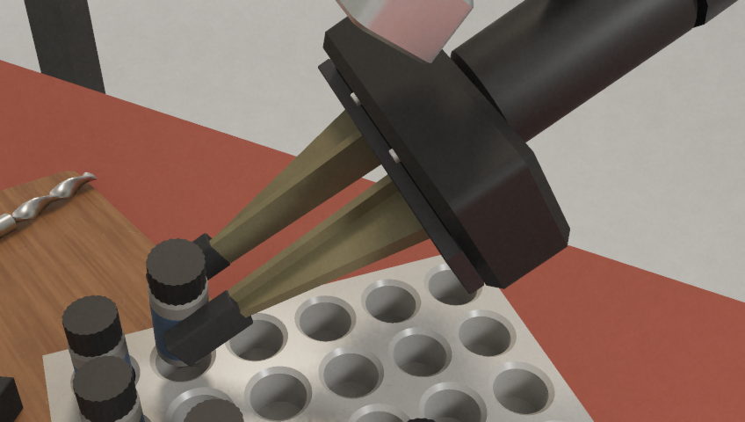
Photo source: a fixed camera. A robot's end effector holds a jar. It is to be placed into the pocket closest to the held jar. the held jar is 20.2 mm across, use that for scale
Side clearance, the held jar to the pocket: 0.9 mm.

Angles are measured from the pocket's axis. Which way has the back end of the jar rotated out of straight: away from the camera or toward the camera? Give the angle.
Toward the camera, 11°

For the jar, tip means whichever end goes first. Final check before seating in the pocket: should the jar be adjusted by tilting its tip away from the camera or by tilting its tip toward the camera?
It should be adjusted by tilting its tip 11° toward the camera.

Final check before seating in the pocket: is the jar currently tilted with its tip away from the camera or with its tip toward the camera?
It is tilted with its tip 11° away from the camera.

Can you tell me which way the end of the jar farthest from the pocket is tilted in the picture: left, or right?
Right

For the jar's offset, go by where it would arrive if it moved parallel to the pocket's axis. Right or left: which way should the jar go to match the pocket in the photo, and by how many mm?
Left, 1 mm

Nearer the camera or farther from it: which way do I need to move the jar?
Farther from it.

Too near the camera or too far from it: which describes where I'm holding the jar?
Too near the camera.

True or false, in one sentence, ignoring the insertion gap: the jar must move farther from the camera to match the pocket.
True, it must move farther from the camera.
